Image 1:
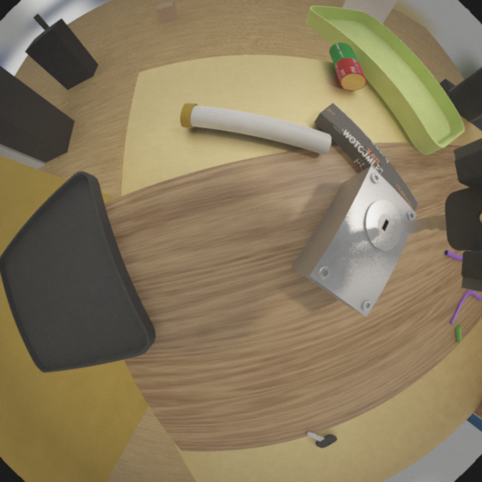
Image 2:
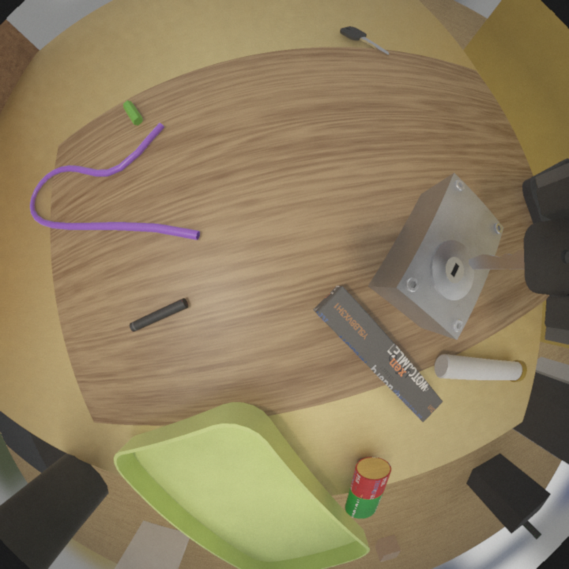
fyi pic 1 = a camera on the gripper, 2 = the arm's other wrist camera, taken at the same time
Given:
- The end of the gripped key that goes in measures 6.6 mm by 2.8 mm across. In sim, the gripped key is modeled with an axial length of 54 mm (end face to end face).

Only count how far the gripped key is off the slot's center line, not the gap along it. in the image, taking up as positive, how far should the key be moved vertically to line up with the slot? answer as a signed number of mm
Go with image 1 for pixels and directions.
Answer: +3.1 mm

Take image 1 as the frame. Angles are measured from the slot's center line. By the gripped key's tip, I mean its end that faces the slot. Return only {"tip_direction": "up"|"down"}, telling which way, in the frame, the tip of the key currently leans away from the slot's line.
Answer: {"tip_direction": "down"}

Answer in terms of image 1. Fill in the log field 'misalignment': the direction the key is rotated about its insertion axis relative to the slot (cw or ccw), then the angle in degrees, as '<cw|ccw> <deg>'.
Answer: ccw 34.0

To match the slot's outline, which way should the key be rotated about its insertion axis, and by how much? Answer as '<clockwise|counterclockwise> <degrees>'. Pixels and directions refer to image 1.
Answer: clockwise 34.0

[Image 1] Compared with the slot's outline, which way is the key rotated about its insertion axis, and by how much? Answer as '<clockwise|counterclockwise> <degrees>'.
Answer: counterclockwise 34.0
